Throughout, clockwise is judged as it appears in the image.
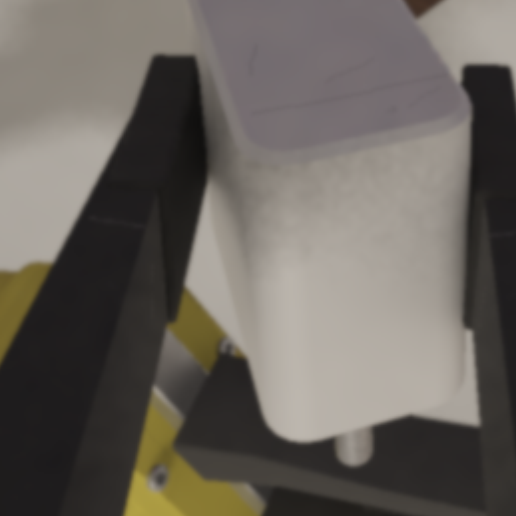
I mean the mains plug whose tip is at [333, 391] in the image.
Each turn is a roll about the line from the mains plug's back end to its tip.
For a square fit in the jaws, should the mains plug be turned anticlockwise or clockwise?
Clockwise
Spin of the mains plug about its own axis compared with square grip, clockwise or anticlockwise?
Anticlockwise
